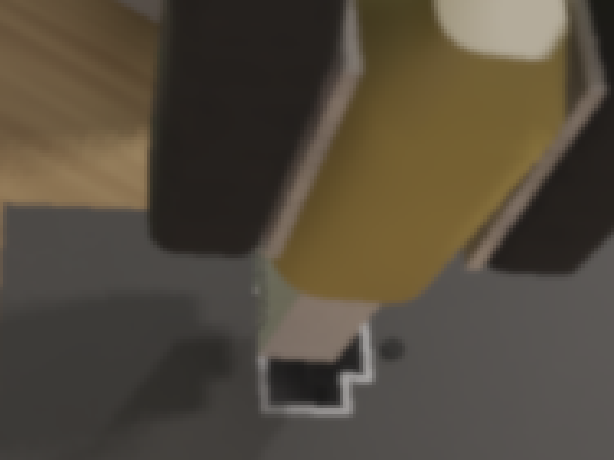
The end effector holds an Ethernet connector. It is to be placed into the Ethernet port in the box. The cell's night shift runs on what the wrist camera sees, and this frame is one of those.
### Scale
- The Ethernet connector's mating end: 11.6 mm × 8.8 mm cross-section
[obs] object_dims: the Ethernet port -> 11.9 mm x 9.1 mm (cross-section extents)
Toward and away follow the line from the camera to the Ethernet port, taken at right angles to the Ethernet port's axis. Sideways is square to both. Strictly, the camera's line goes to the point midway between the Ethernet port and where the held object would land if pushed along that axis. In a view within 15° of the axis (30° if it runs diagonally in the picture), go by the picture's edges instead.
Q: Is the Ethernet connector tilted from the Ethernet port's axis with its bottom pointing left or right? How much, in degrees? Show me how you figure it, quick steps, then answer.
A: Bottom at (292, 298)
30 mm back along its center line: (416, 114)
If it were straight, that would be at (374, 98)
The difference has a component of 44.5 px right
At about 14.93 px/mm, that's 44.5 / 14.93 = 3.0 mm
Its back end leans asin(3.0 / 30) = 6° that way, so its bottom points left
=> left, 6°

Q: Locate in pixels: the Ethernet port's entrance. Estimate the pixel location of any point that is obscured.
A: (302, 346)

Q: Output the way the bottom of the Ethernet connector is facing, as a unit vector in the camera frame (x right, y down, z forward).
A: [-0.19, 0.42, 0.89]

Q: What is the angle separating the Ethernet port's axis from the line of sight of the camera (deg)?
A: 27°

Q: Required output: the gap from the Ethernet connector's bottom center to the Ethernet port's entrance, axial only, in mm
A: 7.8 mm

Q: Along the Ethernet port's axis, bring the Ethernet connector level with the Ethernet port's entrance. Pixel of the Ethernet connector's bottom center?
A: (276, 336)

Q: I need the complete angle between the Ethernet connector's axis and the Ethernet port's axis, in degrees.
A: 6°
